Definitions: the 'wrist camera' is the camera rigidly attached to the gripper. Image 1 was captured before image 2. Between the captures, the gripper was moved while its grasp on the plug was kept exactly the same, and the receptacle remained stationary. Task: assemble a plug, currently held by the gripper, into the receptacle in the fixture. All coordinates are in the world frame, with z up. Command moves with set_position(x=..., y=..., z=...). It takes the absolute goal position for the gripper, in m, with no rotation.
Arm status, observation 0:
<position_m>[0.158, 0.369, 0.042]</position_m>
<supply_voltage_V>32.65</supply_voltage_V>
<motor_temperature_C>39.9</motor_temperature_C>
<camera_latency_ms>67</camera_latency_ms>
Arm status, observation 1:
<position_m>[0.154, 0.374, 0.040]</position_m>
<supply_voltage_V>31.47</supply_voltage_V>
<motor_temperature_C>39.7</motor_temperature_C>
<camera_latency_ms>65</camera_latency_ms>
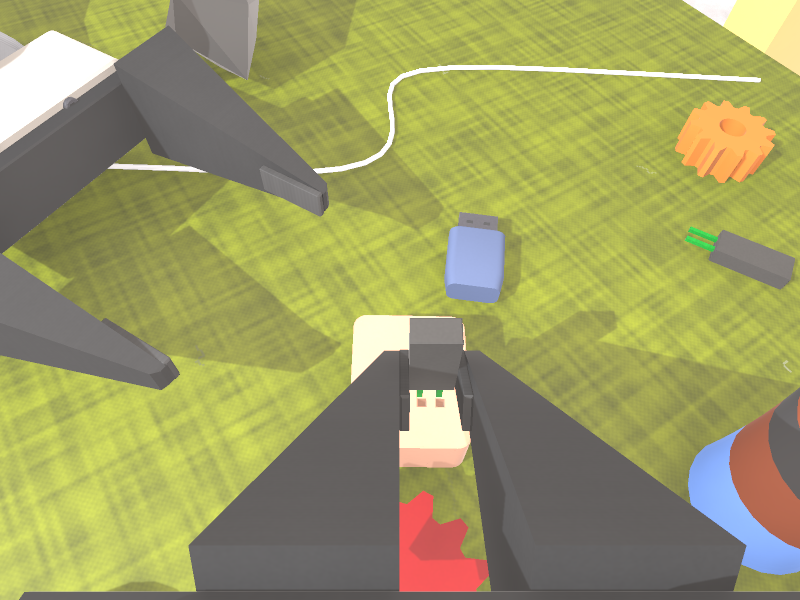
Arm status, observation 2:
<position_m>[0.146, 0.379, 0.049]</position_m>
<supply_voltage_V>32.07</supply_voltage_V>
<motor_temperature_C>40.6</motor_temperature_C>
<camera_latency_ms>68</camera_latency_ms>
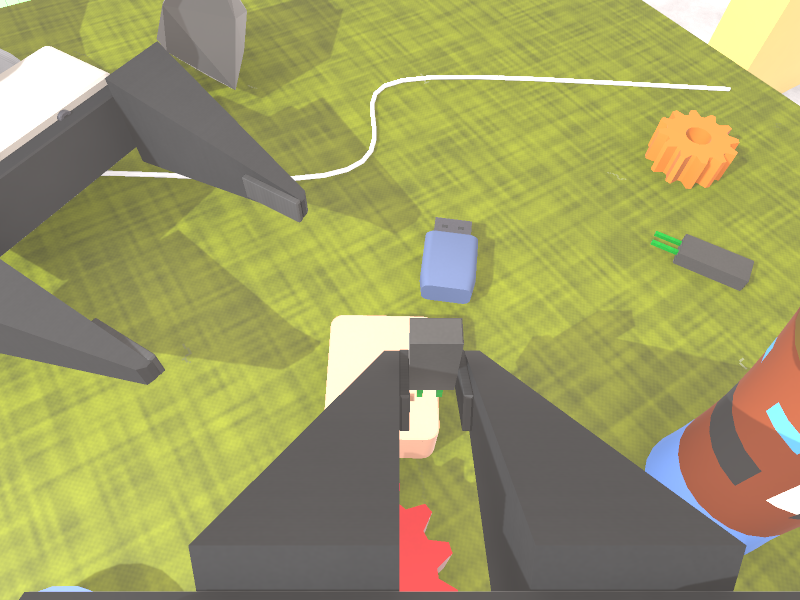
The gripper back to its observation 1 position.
set_position(x=0.154, y=0.374, z=0.040)
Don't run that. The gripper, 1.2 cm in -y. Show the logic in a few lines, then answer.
Now at [0.146, 0.379, 0.049]
Move by [0.000, -0.012, 0.000]
x: 0.146 + 0.000 = 0.146
y: 0.379 - 0.012 = 0.367
z: 0.049 + 0.000 = 0.049
Answer: set_position(x=0.146, y=0.367, z=0.049)
